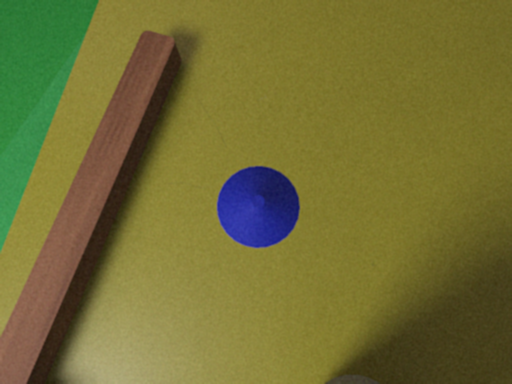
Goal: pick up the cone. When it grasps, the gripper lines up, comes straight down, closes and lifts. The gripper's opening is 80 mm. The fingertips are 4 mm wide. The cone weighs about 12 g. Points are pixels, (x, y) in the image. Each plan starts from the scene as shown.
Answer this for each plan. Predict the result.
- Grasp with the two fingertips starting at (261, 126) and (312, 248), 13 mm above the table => The fingers miss it, and close on air.
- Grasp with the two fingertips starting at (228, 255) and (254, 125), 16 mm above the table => The fingers miss it, and close on air.
